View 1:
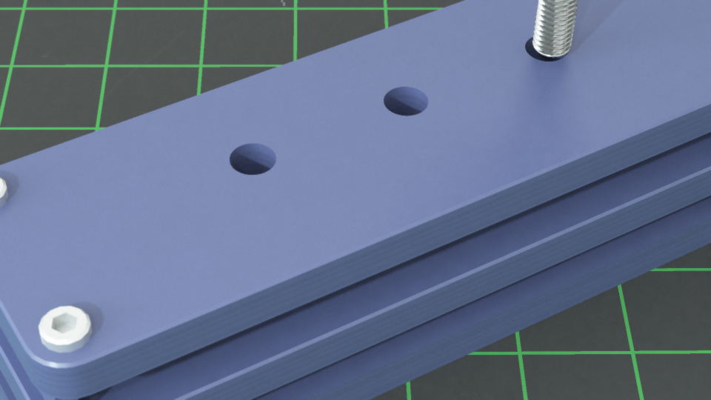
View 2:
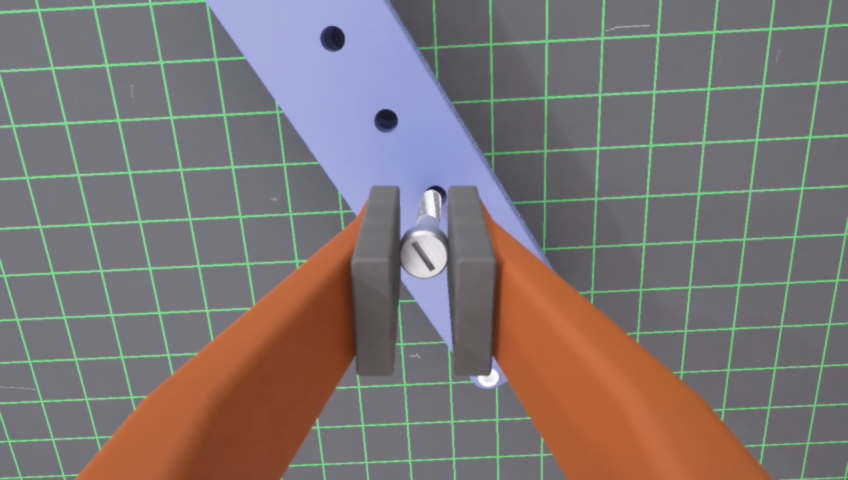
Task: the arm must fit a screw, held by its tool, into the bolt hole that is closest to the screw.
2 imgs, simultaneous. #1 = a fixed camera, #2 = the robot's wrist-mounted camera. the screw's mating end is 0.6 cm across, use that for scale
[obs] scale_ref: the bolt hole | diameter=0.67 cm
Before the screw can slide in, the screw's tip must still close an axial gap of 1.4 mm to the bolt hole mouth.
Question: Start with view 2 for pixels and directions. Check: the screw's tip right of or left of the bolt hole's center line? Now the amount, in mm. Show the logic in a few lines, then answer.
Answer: Leading end at [431, 199], bolt hole at [435, 196]
Gap along the axis ≈ 1.4 mm
Pushed straight in, it lands at [431, 198]
Its miss has a component of 4.2 px left
Scale that way ≈ 3.46 px/mm
Offset = 4.2 / 3.46 = 1.2 mm
Answer: left, 1.2 mm
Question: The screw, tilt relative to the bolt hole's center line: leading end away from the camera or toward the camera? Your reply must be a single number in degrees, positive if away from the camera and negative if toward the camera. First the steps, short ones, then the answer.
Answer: If it were straight, the screw would be seen about 16° from end-on
It's seen about 16° from end-on
Its back end leans 16 - 16 = 0°
Answer: 0
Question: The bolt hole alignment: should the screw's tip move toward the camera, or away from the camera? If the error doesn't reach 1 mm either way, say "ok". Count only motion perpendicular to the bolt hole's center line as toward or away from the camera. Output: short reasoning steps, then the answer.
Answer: View 2: leading end at [431, 199], bolt hole at [435, 196]
View 1: leading end at [551, 45], bolt hole at [546, 47]
Let g be the gap along the axis, d the offset away from view 2's camera, and s the offset to the right in view 2
s ≈ -1.2 mm
In view 2 it looks 0.8 mm out along the axis: 0.27 g + 0.96 d + 0.01 s = 0.8
In view 1 it looks 0.5 mm out along the axis: 0.79 g + 0.12 d + 0.6 s = 0.5
Solving: g = 1.5 mm, d = 0.4 mm
Answer: ok
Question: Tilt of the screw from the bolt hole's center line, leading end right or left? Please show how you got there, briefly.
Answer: Leading end at [431, 199]
30 mm back along its center line: [426, 234]
If it were straight, that would be at [432, 234]
The difference has a component of 6.2 px left
At about 4.12 px/mm, that's 6.2 / 4.12 = 1.5 mm
Its back end leans asin(1.5 / 30) = 3° that way, so its leading end points right
Answer: right
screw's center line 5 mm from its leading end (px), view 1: [555, 20]
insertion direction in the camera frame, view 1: [-0.02, 0.72, 0.70]
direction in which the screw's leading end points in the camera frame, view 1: [-0.02, 0.68, 0.73]
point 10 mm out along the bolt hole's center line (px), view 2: [436, 206]
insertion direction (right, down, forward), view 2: [0.00, -0.34, 0.94]
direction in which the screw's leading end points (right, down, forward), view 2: [0.05, -0.34, 0.94]
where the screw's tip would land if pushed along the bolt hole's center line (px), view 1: [550, 52]
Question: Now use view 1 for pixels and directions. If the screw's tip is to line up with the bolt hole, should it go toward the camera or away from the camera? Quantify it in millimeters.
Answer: away, 1.1 mm
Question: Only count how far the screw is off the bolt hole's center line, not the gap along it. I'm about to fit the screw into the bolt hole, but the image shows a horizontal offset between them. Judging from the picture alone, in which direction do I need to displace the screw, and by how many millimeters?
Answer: Left, 0.7 mm.
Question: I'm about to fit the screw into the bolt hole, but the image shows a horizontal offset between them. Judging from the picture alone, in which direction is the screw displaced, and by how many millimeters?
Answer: Right, 0.7 mm.
